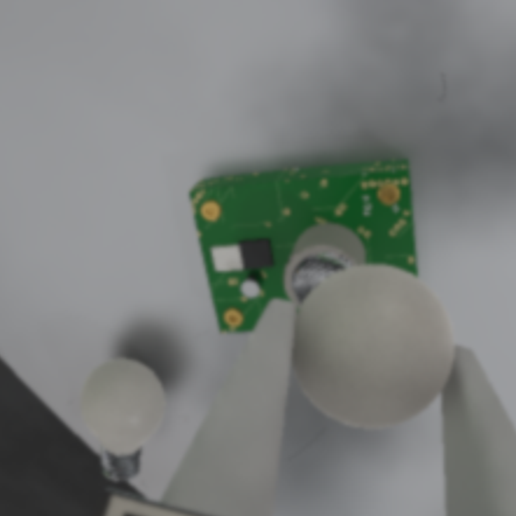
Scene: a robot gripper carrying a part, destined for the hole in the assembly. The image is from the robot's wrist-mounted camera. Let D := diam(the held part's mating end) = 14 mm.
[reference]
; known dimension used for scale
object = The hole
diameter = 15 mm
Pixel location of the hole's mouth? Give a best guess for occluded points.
(322, 282)
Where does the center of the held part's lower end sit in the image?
(323, 281)
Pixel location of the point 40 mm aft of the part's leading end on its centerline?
(392, 372)
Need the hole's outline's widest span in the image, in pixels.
63 px
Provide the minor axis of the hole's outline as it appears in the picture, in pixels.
56 px
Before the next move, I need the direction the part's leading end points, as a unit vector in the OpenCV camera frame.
[-0.34, -0.36, 0.87]
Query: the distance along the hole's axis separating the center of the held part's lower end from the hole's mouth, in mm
12.5 mm
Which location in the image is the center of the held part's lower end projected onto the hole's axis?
(315, 307)
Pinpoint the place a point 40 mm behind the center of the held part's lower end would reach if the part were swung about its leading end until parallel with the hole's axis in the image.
(294, 392)
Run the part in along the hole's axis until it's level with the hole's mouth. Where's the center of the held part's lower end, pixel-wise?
(329, 257)
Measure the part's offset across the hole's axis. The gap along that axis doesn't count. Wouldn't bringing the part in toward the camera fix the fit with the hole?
No
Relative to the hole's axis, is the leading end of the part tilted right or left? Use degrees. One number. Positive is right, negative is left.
-21
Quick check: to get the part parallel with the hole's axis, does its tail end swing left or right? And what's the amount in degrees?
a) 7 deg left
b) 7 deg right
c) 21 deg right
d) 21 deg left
d
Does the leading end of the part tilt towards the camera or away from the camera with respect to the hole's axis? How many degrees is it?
away, 10 deg
